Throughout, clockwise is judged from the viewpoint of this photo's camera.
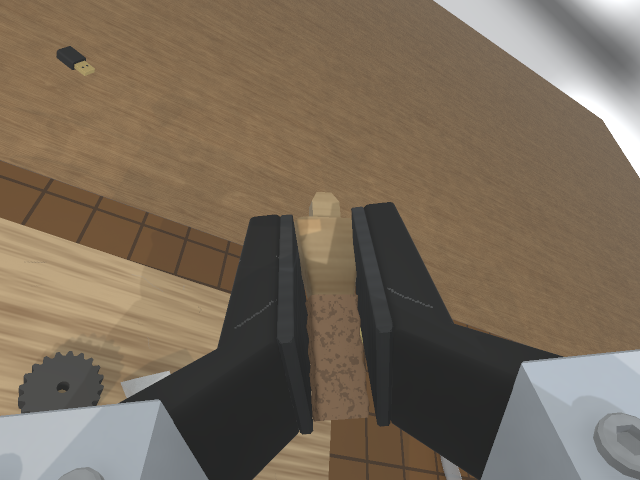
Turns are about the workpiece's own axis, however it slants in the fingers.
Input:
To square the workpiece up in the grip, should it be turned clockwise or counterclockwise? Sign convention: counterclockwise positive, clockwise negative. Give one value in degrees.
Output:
15.9

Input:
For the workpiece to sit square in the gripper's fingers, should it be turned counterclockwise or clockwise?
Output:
Counterclockwise
